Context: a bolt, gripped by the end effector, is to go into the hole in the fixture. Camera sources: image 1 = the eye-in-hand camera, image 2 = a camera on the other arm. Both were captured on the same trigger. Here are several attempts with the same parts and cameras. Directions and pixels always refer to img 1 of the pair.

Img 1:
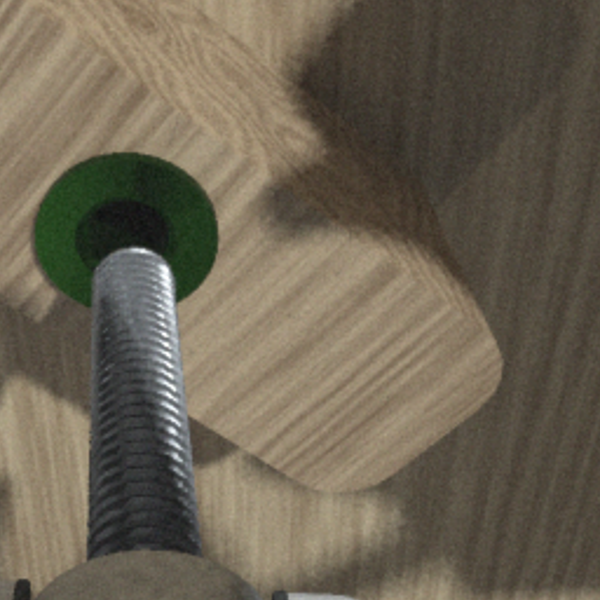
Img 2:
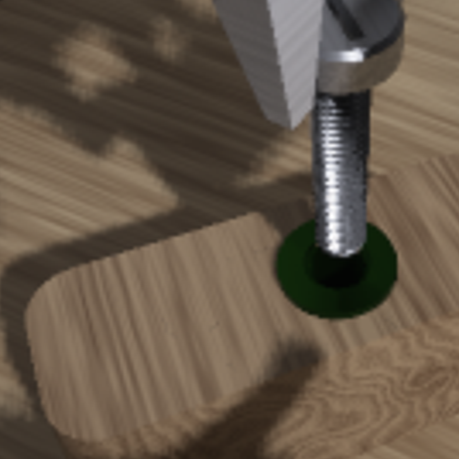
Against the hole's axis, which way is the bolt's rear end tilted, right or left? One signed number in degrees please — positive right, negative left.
3.2

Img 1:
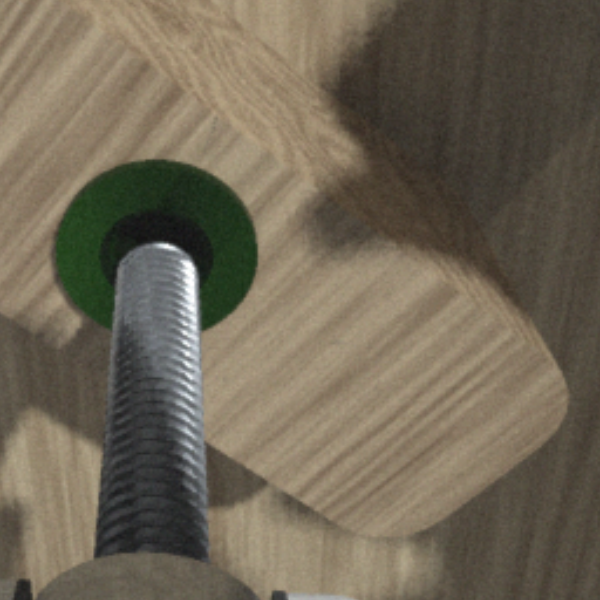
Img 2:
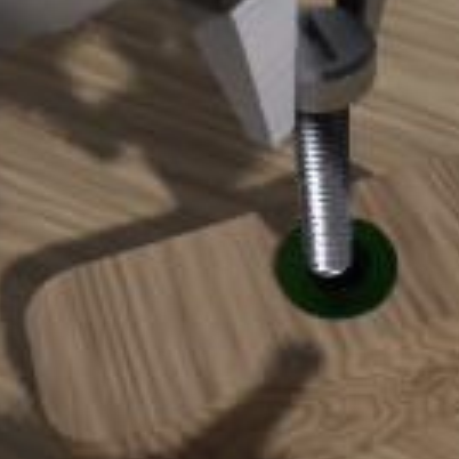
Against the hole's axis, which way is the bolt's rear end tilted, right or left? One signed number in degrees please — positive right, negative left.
0.5

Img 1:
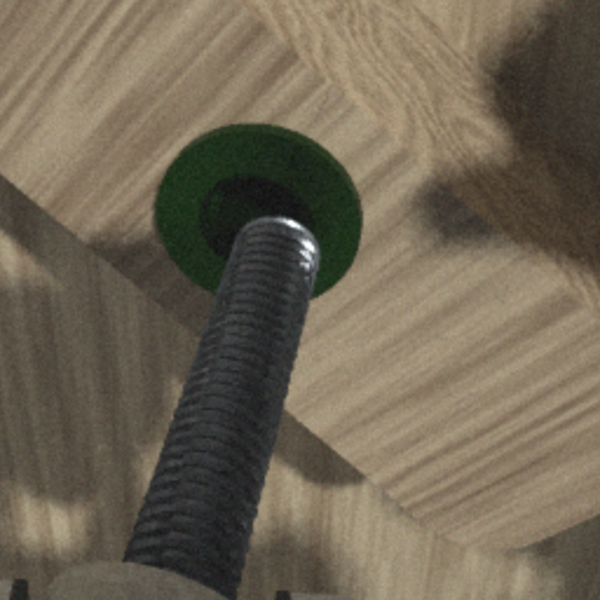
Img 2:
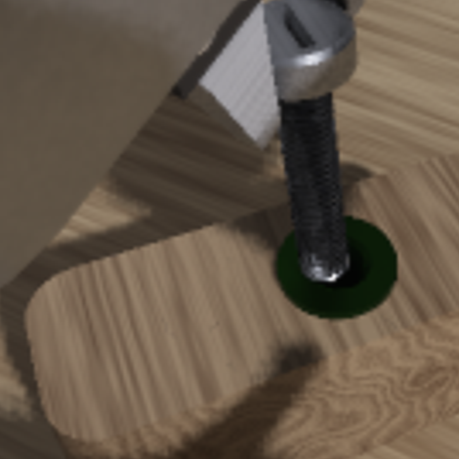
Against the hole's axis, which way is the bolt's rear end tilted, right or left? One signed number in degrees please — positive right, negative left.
0.0

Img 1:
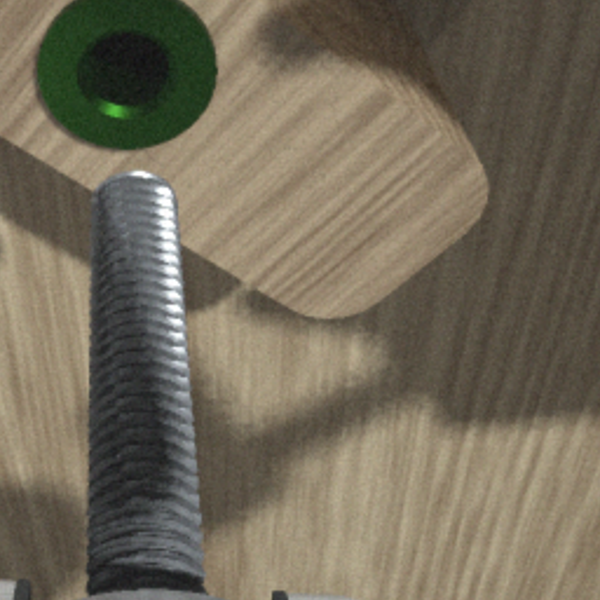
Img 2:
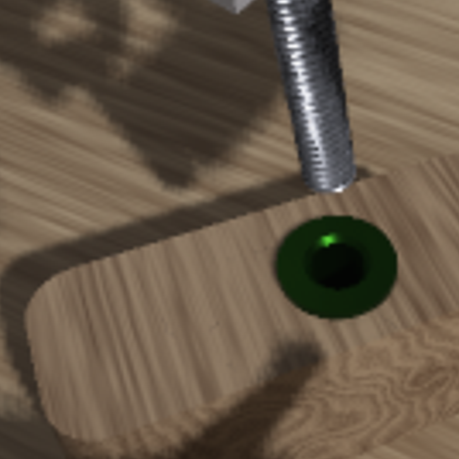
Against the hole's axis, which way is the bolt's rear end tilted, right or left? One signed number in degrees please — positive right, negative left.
1.8

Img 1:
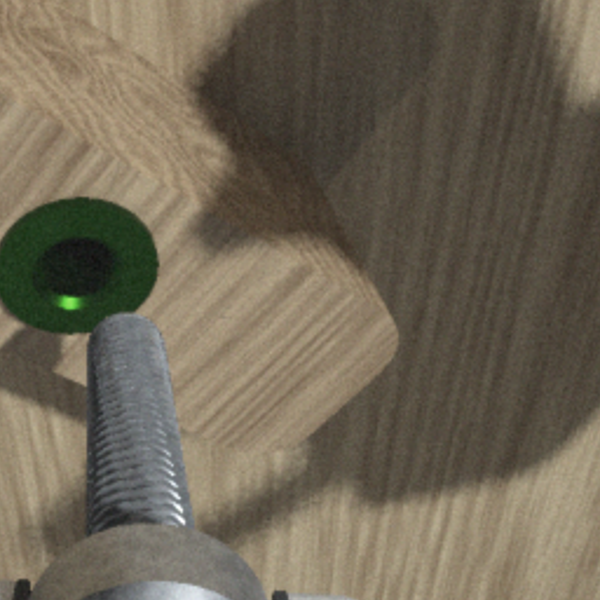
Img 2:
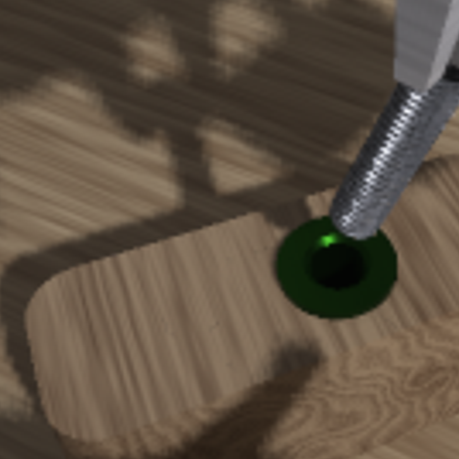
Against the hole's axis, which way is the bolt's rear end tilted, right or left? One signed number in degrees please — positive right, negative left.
-3.4
